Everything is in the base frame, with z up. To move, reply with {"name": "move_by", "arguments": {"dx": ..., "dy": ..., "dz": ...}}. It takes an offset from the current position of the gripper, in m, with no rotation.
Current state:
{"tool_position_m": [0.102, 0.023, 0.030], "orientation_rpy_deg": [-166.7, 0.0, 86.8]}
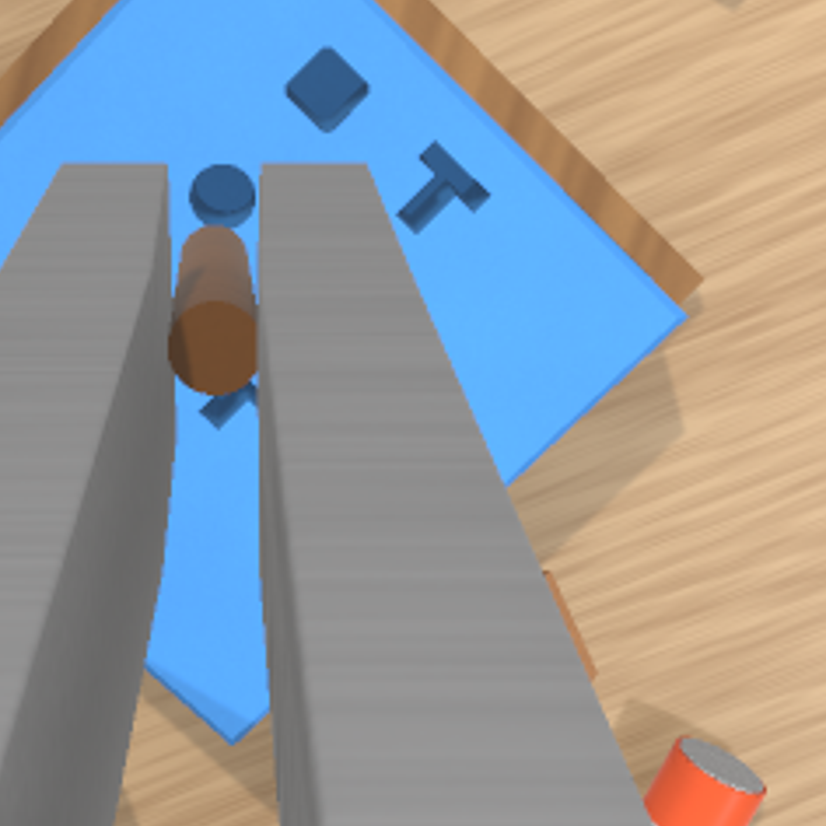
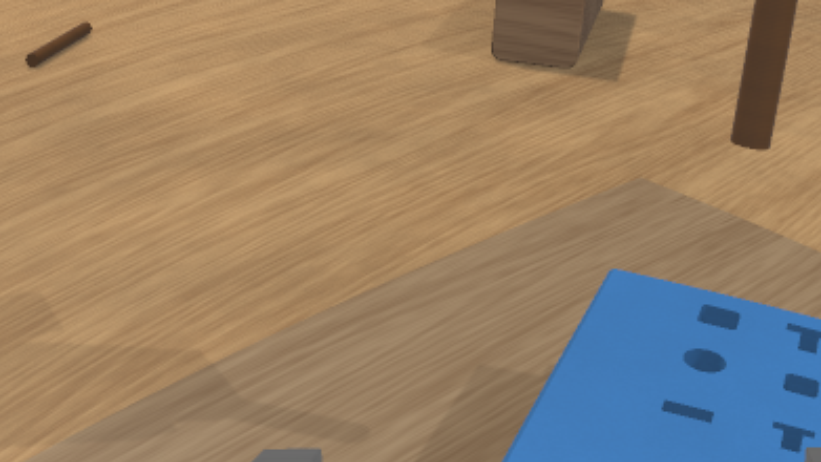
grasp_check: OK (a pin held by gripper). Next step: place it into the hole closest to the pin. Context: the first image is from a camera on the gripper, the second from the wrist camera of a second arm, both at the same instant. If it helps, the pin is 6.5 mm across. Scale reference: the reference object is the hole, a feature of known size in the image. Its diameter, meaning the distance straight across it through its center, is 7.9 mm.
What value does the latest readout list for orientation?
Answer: [-166.7, 0.0, 86.8]
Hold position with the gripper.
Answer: {"name": "move_by", "arguments": {"dx": 0.000, "dy": 0.000, "dz": 0.000}}
